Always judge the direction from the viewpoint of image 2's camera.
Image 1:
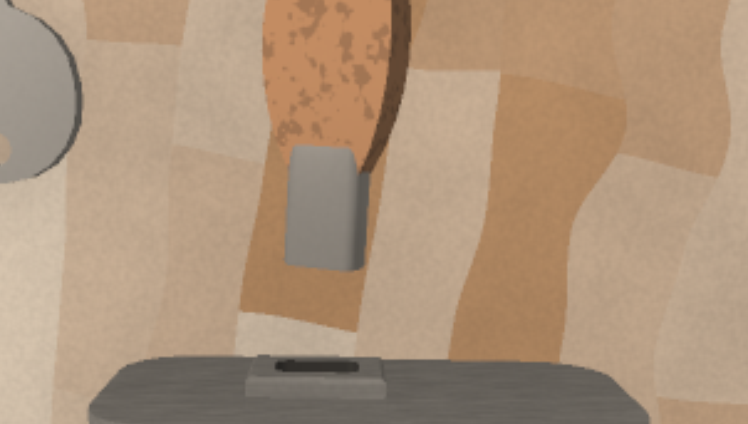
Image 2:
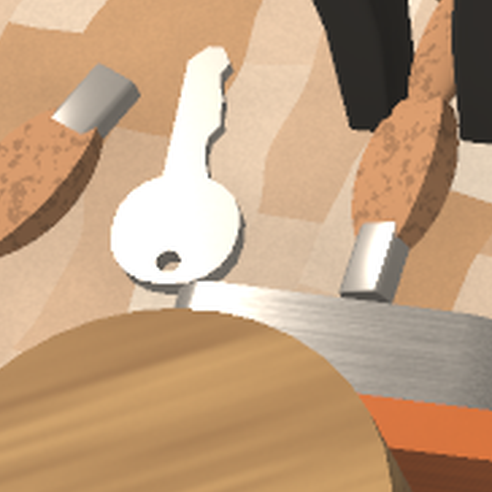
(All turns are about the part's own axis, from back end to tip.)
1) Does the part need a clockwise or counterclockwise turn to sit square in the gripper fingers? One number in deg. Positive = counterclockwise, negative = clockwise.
-21
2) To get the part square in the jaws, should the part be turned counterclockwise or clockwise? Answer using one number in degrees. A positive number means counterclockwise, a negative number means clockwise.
-21
